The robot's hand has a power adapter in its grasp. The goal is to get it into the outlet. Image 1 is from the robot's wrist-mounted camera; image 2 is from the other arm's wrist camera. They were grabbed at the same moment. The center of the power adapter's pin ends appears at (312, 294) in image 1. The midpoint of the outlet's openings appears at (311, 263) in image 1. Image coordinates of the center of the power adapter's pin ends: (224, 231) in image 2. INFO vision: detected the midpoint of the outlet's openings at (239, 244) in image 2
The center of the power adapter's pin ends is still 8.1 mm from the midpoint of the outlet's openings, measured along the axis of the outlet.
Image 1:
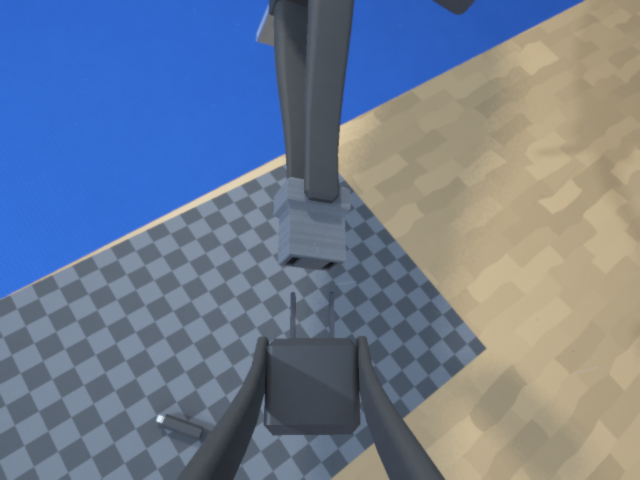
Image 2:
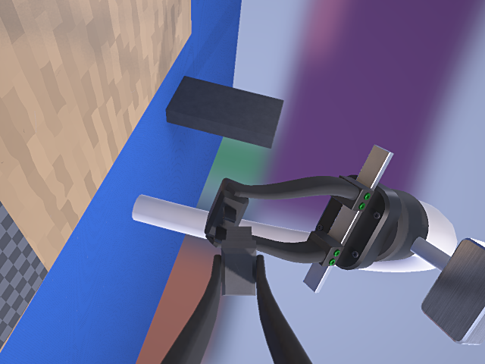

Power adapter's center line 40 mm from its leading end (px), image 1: (312, 422)
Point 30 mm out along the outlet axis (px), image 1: (311, 357)
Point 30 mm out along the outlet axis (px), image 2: (239, 219)
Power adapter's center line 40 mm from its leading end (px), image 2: (227, 202)
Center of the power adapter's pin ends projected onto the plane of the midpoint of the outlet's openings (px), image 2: (223, 238)
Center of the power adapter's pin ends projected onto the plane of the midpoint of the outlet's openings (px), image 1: (312, 271)

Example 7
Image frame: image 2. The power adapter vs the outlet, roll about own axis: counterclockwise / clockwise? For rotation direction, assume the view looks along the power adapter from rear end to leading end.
Counterclockwise

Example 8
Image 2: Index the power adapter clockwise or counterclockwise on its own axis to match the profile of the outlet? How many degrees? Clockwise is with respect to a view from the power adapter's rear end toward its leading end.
Clockwise, 22°

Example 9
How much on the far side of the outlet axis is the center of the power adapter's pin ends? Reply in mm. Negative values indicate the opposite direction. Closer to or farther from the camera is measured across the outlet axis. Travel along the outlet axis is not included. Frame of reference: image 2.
-3

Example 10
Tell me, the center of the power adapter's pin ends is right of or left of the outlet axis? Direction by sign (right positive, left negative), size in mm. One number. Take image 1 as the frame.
0

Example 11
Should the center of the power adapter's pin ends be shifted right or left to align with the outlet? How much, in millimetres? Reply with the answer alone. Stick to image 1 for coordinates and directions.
0 mm
